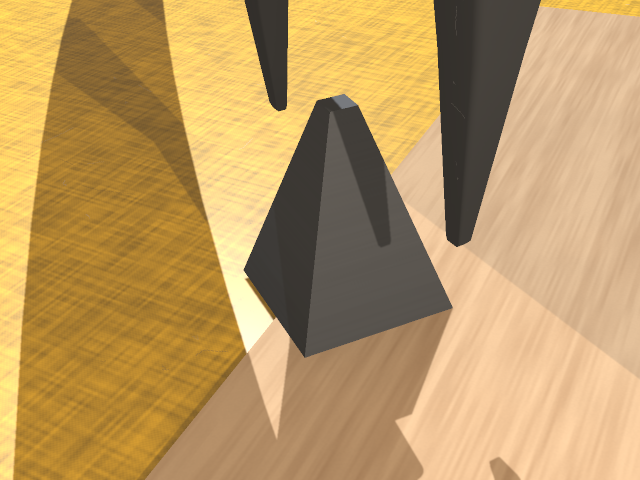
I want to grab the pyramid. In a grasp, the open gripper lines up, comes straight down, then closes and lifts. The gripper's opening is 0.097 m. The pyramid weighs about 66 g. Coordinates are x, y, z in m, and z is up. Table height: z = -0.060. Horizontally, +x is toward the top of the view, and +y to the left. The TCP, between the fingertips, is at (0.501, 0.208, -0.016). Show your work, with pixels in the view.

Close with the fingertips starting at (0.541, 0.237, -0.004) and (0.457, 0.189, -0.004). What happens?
Open fingertips: (266, 81) and (435, 203)
Their height above the table: 0.056 m
Way in: clear.
The fingers overlap it by 0.011 m from their tips.
Width at the pads: 0.016 m
Once gripped, the pads press on it about 20° from head-on.
Weight: about 66 g
Center of mass: (342, 237), 0.001 m horizontally from the middle of where it's gripped
The pads can hold that.
Answer: It's held firmly, and lifts cleanly.
